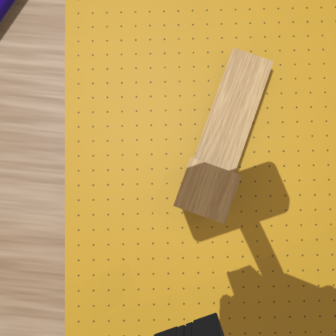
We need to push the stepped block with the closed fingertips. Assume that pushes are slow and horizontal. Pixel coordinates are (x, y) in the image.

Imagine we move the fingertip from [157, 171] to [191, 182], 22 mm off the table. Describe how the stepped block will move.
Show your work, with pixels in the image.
In the image, it goes mostly right.
The center of mass is at [218, 153].
The push's line passes below the center of mass.
Pushing right, below the center of mass, turns it counterclockwise.
Answer: It slides, and turns counterclockwise by about 15° (seen from above).
